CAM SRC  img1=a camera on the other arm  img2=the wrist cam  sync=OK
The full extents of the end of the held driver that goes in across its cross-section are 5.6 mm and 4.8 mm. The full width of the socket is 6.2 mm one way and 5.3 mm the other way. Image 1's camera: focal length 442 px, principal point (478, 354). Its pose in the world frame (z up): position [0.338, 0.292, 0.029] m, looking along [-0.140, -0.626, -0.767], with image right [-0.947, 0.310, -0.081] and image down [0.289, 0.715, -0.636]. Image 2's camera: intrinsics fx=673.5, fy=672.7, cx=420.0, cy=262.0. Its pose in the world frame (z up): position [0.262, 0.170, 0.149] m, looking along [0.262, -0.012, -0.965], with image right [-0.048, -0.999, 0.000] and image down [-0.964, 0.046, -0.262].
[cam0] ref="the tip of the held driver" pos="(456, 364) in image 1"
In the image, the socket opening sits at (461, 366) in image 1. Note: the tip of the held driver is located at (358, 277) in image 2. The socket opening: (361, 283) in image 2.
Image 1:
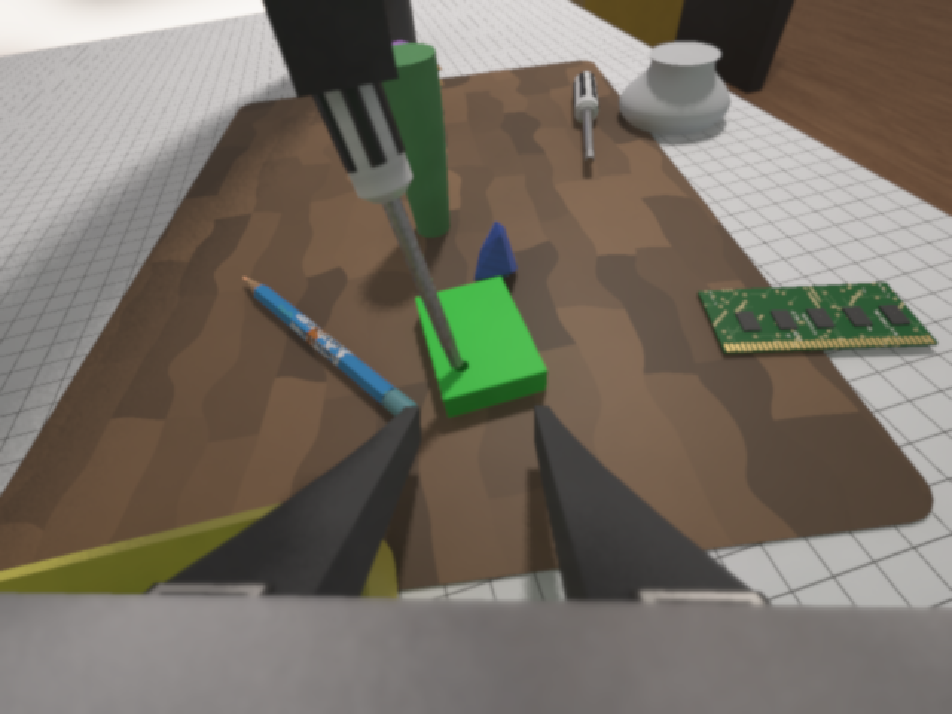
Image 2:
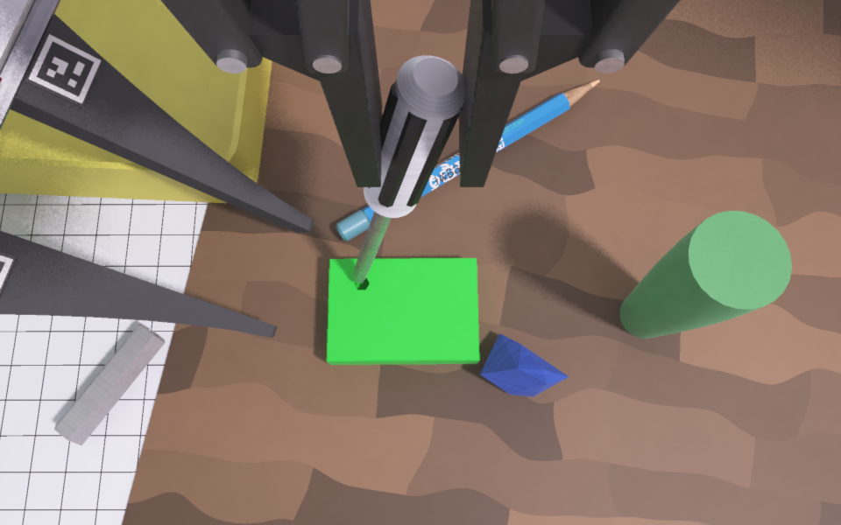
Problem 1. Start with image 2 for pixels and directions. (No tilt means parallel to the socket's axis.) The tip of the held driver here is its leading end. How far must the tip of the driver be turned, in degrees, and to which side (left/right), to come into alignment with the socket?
13 degrees, right
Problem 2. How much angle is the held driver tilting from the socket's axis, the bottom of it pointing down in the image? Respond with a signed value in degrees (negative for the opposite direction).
+7
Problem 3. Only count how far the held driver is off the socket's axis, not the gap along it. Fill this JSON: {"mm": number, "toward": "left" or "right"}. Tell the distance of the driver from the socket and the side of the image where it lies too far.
{"mm": 1, "toward": "left"}
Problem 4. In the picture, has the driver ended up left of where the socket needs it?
Yes
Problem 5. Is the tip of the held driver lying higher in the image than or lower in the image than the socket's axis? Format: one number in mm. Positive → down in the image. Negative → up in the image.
-2
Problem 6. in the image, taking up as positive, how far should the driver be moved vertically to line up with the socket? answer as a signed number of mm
-2 mm
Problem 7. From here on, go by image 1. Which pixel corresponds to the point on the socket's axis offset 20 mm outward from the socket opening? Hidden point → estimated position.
(455, 330)
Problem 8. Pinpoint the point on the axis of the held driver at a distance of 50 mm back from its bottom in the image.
(407, 242)
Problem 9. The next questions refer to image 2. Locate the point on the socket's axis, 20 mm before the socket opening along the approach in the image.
(357, 270)
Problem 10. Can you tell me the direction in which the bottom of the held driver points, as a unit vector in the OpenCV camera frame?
[-0.22, 0.38, 0.90]
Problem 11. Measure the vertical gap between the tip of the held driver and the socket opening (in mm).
3 mm
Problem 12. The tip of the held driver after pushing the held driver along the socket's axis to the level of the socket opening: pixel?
(359, 278)
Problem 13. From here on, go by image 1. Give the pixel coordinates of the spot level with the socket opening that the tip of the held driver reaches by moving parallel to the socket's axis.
(457, 369)
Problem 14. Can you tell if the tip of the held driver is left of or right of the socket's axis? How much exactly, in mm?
left, 2 mm
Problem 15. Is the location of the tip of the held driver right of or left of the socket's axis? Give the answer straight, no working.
left
